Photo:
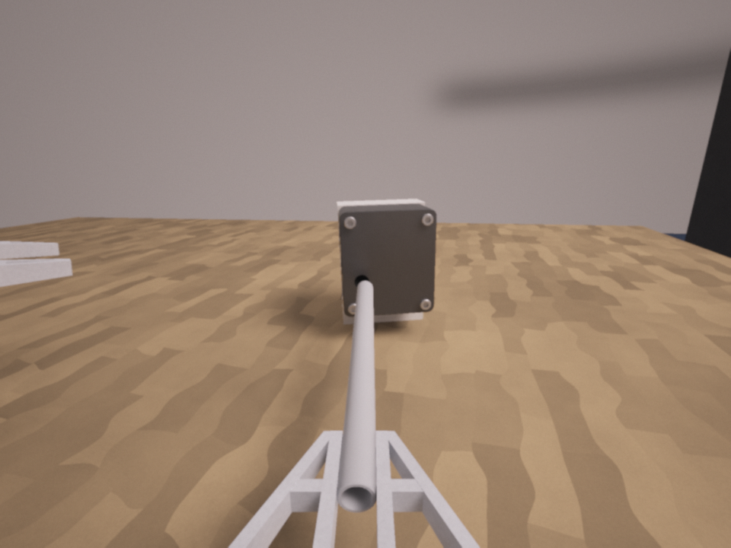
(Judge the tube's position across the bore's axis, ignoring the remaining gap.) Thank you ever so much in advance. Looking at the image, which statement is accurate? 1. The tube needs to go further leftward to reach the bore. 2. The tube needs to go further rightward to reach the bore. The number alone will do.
1
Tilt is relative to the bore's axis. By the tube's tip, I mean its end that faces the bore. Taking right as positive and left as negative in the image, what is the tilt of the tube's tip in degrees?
5.8°
